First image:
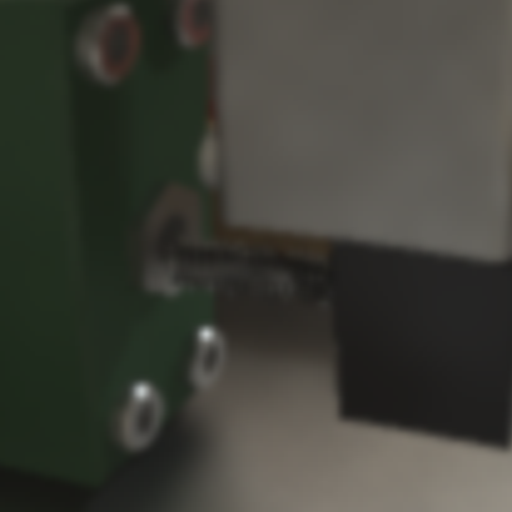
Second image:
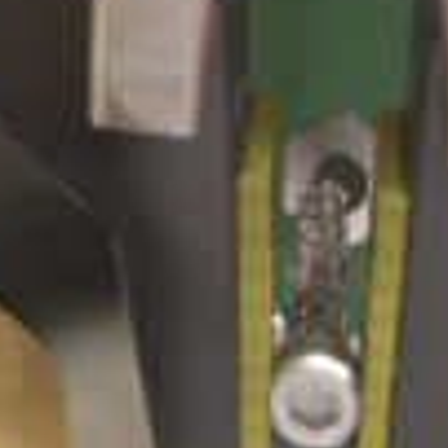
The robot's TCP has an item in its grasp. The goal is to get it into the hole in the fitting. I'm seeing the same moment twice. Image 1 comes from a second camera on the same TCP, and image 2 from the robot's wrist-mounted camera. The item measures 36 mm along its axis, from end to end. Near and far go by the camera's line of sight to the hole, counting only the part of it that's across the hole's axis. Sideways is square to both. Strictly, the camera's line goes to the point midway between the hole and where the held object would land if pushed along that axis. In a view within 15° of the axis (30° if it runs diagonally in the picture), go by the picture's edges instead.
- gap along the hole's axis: 1.4 mm
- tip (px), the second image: (322, 205)
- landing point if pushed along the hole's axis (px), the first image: (165, 260)
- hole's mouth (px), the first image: (172, 239)

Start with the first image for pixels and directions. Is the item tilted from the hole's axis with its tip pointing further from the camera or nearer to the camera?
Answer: nearer

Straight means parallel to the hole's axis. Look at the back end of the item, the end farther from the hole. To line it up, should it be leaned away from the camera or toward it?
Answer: Toward it
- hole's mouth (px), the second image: (340, 184)
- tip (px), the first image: (177, 262)
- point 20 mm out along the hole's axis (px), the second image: (316, 280)
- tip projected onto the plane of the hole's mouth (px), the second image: (324, 199)
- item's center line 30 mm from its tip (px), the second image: (315, 367)

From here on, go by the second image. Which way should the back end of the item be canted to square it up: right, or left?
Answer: It should be canted left.

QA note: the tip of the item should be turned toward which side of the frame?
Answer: Right
